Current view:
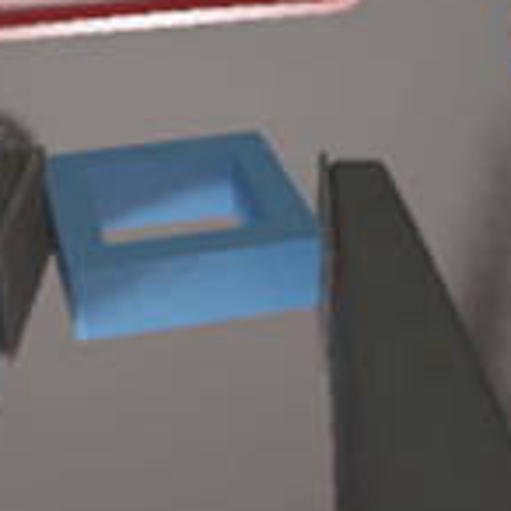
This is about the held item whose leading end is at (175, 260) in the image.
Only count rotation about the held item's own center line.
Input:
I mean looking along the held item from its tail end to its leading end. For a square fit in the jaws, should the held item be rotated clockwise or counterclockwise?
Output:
clockwise

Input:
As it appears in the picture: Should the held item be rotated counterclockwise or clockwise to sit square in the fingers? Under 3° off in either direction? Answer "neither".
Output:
clockwise

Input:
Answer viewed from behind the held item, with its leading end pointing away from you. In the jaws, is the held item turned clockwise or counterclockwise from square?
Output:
counterclockwise

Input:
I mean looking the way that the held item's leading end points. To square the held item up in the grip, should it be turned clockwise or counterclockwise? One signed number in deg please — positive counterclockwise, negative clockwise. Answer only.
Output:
-16.8
